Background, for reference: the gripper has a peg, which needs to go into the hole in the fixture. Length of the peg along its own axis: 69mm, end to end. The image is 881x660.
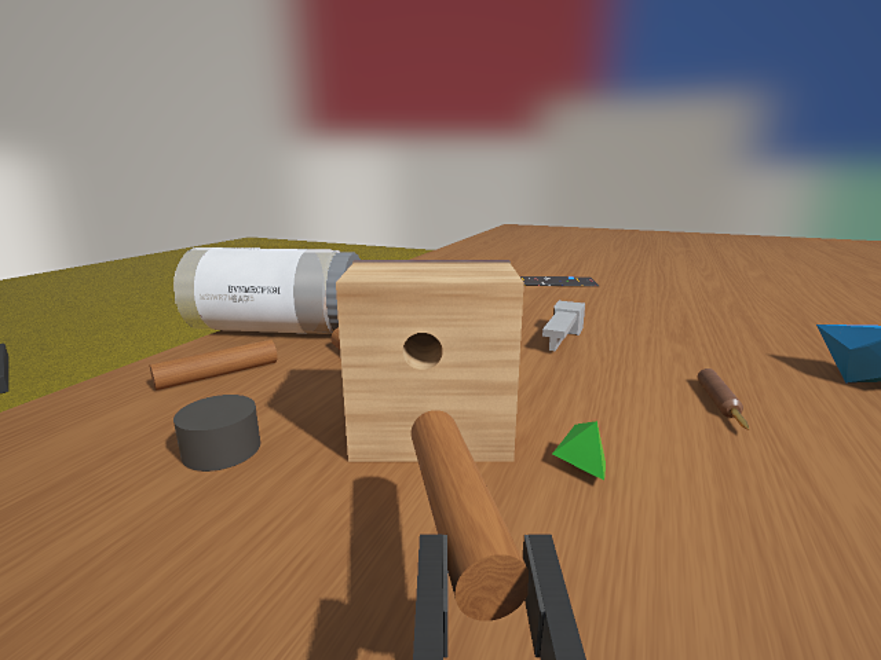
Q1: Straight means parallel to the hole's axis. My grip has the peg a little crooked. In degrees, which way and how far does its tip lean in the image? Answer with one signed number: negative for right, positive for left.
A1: 10°
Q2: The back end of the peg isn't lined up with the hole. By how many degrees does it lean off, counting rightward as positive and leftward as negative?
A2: +10°
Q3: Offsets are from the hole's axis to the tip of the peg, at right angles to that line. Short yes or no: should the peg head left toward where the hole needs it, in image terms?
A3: Yes
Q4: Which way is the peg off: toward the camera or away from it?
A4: Away from the camera, 12.9 mm.
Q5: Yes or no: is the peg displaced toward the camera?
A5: No
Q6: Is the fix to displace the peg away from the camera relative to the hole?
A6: No
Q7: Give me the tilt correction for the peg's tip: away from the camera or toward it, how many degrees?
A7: Toward the camera, 5°
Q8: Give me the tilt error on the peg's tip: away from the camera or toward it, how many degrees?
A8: Away from the camera, 5°
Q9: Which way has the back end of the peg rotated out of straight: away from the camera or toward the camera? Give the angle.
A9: Toward the camera, 5°
